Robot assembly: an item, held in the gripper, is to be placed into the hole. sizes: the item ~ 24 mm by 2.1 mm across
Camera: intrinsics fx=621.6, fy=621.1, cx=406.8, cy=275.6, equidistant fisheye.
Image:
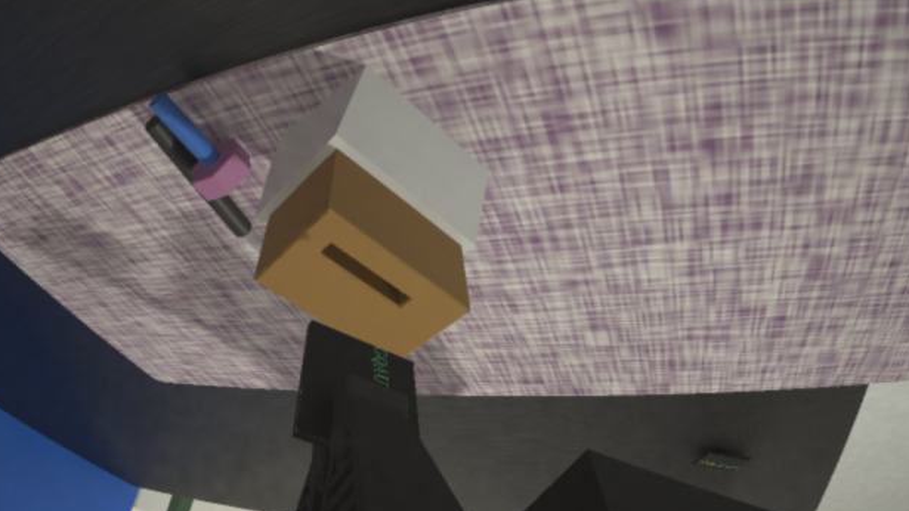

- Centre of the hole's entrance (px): [366, 277]
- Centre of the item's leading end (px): [361, 344]
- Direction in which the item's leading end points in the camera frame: [-0.05, -0.51, 0.86]
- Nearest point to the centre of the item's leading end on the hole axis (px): [363, 356]
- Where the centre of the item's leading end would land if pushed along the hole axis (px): [364, 265]

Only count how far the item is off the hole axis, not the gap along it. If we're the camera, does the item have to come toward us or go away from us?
away from us

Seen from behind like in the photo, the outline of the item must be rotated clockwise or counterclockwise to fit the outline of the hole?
clockwise

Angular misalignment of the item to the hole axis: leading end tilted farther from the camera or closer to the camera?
Farther

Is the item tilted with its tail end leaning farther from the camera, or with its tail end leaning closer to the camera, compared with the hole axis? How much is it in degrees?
10° closer
